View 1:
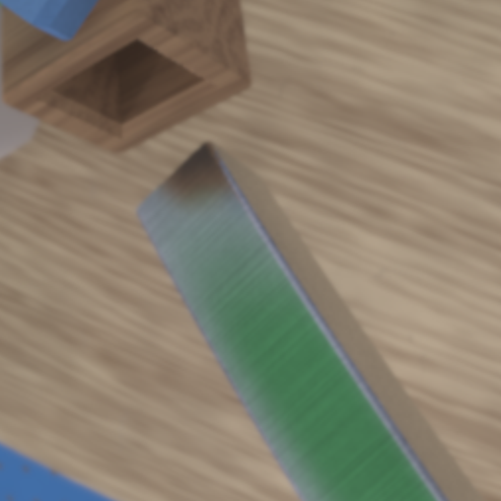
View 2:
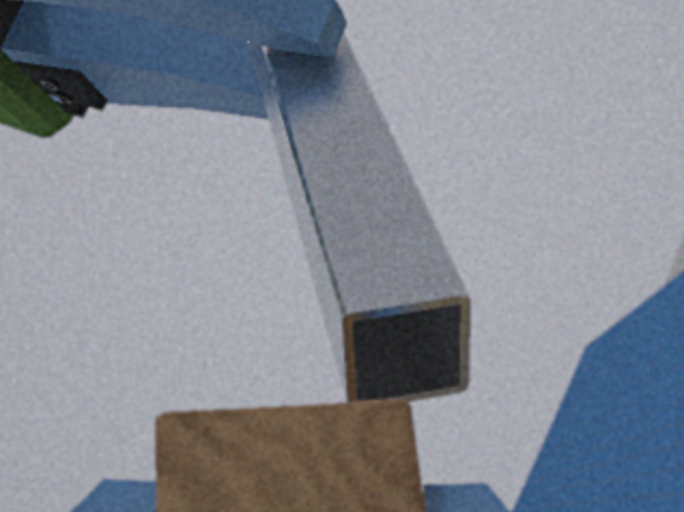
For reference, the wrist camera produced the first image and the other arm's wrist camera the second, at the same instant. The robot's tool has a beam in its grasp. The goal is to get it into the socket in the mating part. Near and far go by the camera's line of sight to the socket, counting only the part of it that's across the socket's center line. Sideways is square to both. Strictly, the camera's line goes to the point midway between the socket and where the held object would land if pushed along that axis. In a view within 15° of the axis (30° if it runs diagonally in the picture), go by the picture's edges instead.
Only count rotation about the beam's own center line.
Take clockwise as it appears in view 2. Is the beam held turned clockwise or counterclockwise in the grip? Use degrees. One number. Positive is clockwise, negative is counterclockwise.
17.7

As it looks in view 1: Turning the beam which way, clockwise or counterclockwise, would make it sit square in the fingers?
Clockwise
